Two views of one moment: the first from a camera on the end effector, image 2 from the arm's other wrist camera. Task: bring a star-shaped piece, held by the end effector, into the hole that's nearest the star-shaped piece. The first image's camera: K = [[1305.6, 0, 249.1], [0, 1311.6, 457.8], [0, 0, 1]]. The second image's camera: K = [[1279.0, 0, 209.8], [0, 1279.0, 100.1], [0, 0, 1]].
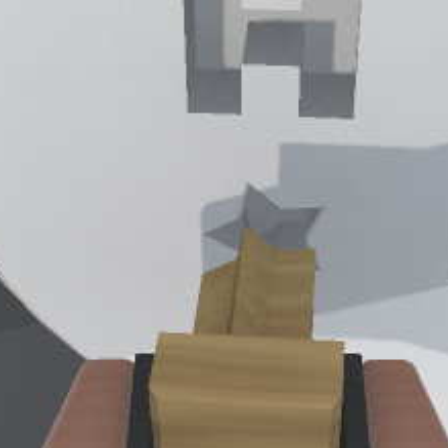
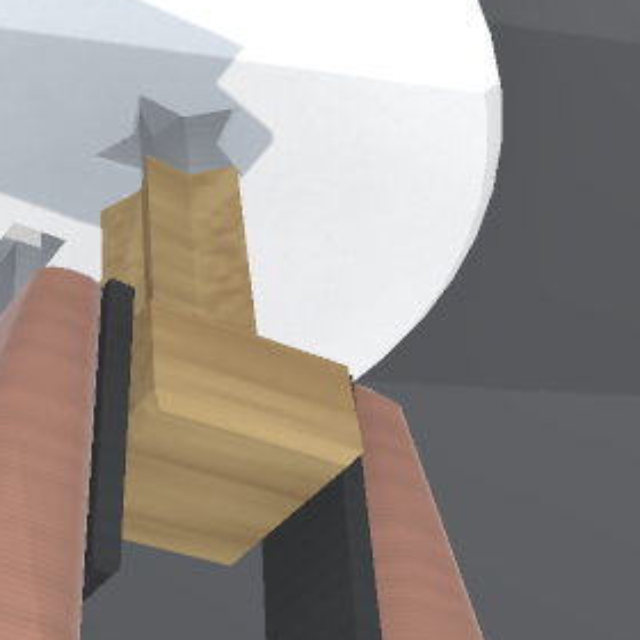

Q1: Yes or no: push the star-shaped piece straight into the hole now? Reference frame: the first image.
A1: Yes. It's lined up and straight, so push it straight in.
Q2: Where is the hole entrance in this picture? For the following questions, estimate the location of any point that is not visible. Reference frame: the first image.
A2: (268, 239)
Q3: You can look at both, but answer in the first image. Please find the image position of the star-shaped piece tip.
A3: (264, 276)
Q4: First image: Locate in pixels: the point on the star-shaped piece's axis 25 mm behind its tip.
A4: (249, 419)
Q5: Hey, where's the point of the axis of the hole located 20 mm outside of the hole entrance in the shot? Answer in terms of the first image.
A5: (257, 343)
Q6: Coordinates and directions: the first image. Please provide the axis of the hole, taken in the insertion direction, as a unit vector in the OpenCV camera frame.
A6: [0.07, -0.71, 0.70]
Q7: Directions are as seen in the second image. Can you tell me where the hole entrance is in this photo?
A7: (173, 150)
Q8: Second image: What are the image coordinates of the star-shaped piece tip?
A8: (177, 203)
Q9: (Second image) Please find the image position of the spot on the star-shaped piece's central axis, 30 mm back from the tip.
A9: (196, 472)
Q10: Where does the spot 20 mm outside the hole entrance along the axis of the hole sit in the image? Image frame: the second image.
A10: (183, 304)
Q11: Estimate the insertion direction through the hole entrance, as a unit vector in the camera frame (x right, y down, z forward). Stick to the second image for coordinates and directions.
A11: [-0.07, -0.67, 0.74]
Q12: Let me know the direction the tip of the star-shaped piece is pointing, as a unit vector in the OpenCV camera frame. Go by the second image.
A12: [-0.07, -0.67, 0.74]
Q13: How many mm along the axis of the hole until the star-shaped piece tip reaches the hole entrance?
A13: 7.5 mm
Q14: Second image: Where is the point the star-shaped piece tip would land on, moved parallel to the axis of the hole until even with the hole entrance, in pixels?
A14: (173, 150)
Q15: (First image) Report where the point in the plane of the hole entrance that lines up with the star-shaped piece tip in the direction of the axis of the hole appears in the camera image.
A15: (268, 239)
